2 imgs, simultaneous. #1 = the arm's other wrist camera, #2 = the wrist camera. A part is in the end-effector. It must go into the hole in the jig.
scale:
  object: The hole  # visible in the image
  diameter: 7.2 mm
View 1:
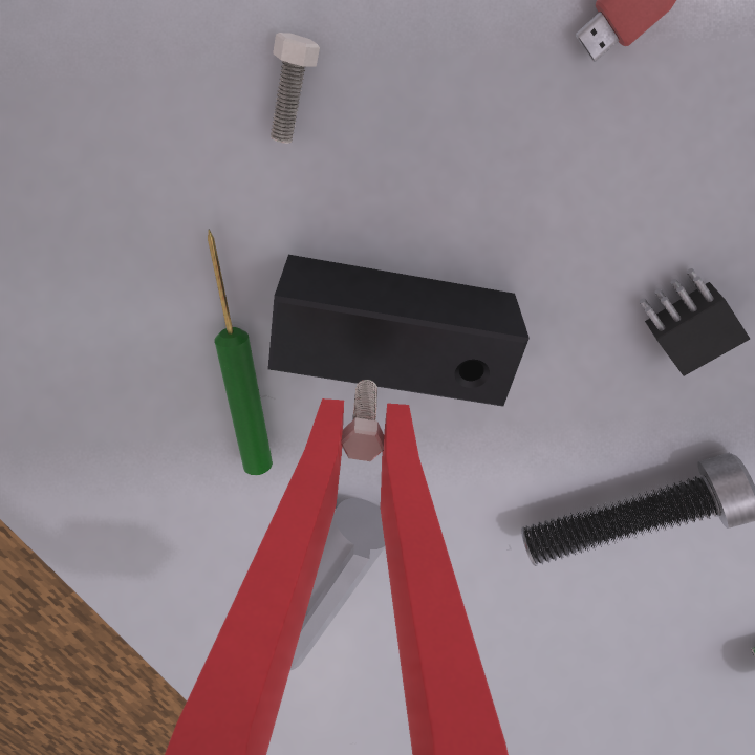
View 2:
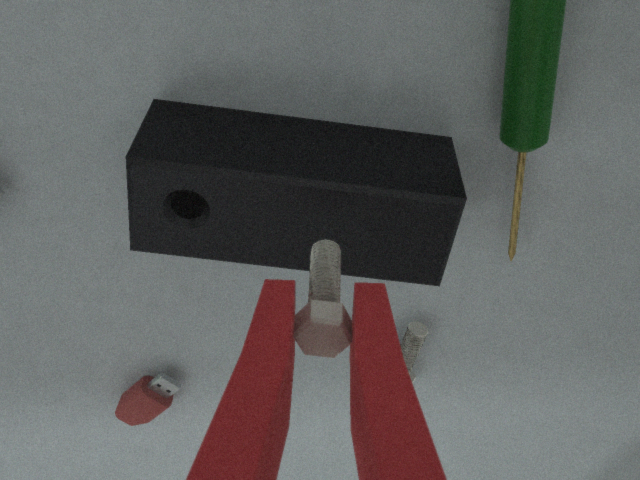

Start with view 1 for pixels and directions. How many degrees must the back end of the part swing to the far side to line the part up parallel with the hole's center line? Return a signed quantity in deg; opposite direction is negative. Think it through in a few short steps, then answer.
Tip at (366, 388)
20 mm back along its center line: (363, 435)
If it were straight, that would be at (363, 437)
The difference has a component of 1.3 px to the near side
At about 3.14 px/mm, that's 1.3 / 3.14 = 0.4 mm
Its back end leans asin(0.4 / 20) = 1° that way, so its tip points to the far side
Answer: 1

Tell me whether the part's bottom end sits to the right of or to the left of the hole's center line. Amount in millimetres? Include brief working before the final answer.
Tip at (366, 388), hole at (472, 373)
Gap along the axis ≈ 11.4 mm
Pushed straight in, it lands at (368, 364)
Its miss has a component of 103.1 px left
Scale that way ≈ 3.51 px/mm
Offset = 103.1 / 3.51 = 29.4 mm
Answer: 29.4 mm left

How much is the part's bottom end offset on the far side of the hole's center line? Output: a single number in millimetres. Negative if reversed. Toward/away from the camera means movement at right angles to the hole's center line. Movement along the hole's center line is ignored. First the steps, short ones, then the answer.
View 1: tip at (366, 388), hole at (472, 373)
View 2: tip at (325, 250), hole at (186, 209)
Let g be the gap along the axis, d the offset away from view 1's camera, and s the offset to the right in view 1
s ≈ -29.3 mm
In view 1 it looks -0.8 mm out along the axis: 0.59 g + 0.8 d + 0.11 s = -0.8
In view 2 it looks -0.5 mm out along the axis: 0.6 g - 0.71 d + 0.37 s = -0.5
Solving: g = 11.1 mm, d = -5.2 mm
Answer: -5.2
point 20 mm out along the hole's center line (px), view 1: (479, 418)
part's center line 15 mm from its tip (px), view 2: (324, 302)
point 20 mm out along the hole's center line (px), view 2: (167, 270)
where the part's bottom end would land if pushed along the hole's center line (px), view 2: (327, 217)

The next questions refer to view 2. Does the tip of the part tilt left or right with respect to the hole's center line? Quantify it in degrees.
0°
